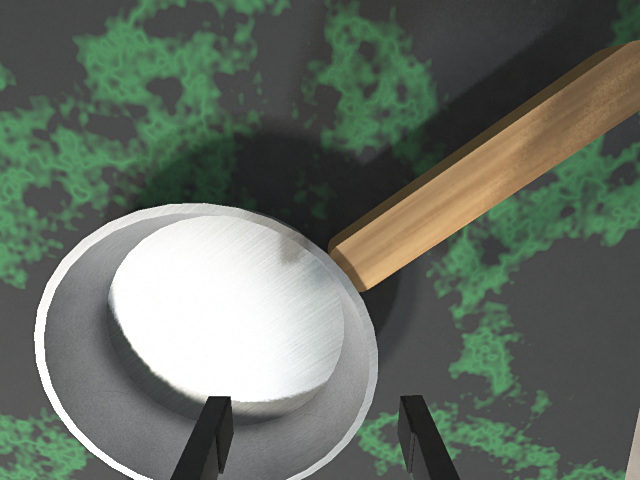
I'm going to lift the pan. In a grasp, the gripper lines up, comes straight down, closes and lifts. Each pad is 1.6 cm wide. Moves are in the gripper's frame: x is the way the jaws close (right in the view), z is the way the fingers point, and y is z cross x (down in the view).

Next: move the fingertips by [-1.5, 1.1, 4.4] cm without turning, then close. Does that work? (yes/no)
no

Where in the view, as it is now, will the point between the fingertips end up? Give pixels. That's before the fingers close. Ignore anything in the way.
[283, 365]

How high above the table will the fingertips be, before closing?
1.3 cm

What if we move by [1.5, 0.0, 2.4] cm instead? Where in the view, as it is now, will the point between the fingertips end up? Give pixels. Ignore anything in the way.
[352, 371]

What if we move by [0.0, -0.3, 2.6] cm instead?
[315, 362]

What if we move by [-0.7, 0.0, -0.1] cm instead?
[295, 417]

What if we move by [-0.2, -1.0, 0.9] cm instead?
[310, 375]

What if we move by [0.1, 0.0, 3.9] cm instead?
[317, 351]

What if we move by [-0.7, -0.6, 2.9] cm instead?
[299, 353]
